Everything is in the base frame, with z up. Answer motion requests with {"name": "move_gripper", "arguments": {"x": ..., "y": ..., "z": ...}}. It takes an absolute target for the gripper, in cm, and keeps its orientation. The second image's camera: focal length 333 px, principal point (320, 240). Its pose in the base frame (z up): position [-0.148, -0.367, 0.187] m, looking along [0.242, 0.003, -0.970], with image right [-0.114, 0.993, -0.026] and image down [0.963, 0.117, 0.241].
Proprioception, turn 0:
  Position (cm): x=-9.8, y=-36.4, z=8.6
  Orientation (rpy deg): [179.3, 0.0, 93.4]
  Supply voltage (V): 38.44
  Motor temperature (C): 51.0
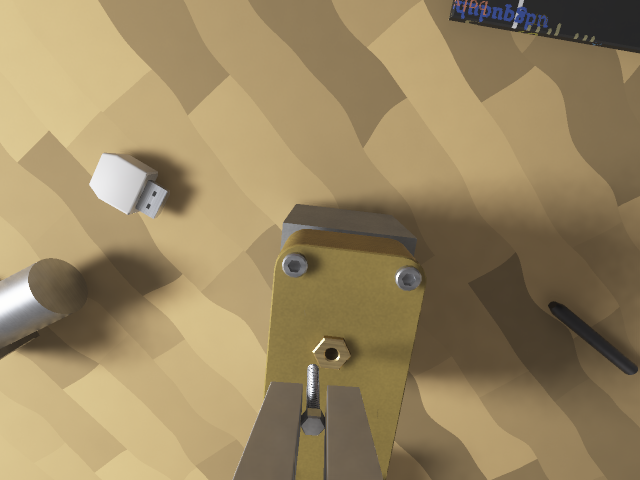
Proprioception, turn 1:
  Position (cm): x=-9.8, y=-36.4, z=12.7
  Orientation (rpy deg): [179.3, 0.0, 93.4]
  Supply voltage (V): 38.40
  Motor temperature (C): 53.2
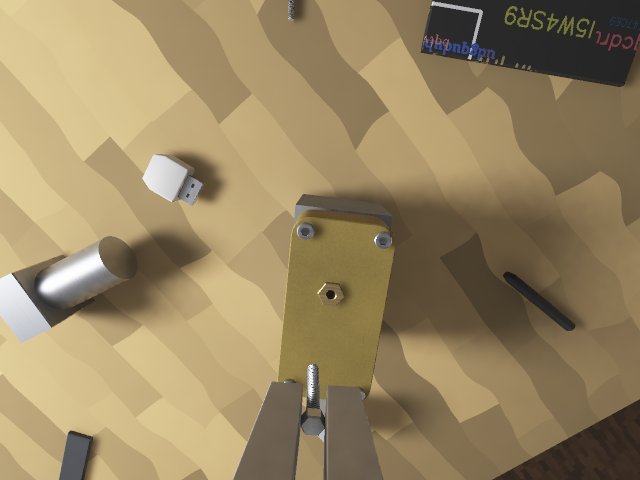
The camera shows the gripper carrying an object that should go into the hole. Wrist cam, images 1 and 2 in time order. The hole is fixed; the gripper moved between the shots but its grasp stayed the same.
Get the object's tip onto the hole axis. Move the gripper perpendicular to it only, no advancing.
{"name": "move_gripper", "arguments": {"x": -9.8, "y": -35.9, "z": 12.7}}
